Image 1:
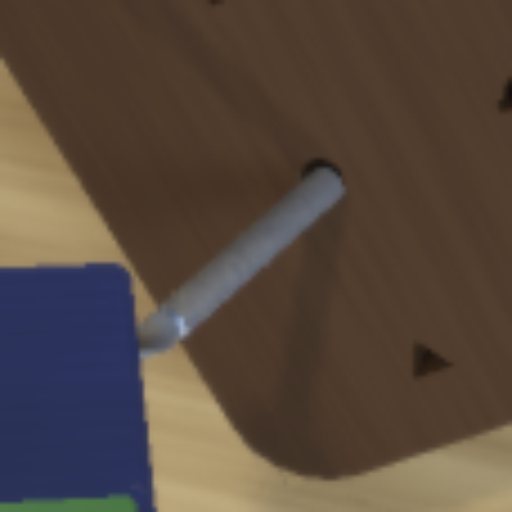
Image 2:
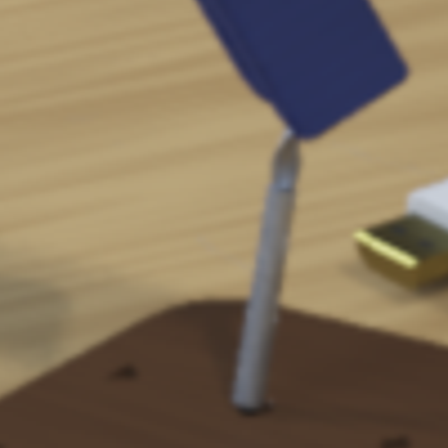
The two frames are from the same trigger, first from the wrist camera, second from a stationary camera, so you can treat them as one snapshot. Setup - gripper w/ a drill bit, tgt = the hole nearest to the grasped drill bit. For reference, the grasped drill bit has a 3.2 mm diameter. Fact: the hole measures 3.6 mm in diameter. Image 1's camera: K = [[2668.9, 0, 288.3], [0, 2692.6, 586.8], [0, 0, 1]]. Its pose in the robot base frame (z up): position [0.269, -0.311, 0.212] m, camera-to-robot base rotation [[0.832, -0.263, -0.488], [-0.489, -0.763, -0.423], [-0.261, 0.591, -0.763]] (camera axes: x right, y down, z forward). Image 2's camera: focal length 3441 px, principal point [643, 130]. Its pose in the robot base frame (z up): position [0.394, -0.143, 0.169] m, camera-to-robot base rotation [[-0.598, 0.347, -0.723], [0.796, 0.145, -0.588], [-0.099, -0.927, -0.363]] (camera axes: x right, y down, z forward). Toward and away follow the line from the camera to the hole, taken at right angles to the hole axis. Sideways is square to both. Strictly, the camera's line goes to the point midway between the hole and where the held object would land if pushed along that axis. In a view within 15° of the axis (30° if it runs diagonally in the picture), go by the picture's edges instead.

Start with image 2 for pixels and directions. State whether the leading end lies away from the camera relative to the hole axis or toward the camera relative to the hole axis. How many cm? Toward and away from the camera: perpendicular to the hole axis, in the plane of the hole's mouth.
Toward, 0.04 cm
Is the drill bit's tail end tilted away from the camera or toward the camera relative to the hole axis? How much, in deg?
Away, 9°
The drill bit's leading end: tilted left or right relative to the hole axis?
Left
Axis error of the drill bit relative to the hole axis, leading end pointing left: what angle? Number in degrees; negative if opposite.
17
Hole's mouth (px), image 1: [321, 179]
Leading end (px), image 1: [329, 182]
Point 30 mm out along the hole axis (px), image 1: [224, 365]
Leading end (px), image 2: [247, 405]
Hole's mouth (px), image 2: [255, 407]
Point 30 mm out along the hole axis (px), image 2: [214, 142]
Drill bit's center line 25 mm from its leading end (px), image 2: [284, 173]
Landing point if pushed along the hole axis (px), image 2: [248, 410]
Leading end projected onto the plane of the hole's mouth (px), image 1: [331, 178]
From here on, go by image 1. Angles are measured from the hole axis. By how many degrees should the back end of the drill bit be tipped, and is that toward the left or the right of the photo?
15°, toward the right.
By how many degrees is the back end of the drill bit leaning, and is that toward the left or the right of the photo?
15°, toward the left.
